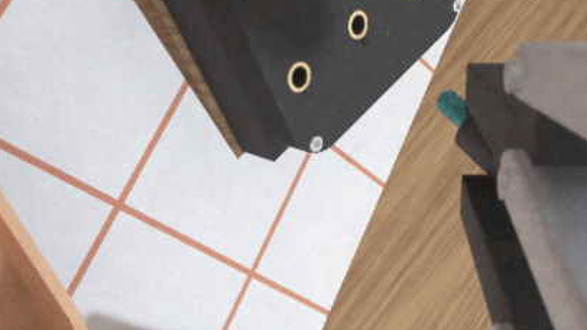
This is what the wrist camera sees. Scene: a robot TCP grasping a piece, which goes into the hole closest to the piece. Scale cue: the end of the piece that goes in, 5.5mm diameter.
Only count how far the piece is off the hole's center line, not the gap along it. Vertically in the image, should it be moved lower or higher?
Lower

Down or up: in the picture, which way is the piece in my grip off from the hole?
up

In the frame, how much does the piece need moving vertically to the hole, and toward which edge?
2 mm, toward the bottom edge

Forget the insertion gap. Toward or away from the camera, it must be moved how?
Toward the camera

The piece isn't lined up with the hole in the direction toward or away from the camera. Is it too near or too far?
Too far

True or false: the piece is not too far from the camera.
False

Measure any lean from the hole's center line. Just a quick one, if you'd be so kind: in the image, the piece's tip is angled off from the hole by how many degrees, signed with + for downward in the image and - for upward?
-26°

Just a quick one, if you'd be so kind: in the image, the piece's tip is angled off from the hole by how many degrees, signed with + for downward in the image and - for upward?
-26°

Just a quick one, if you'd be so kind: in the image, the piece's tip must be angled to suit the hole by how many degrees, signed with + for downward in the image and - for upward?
+26°
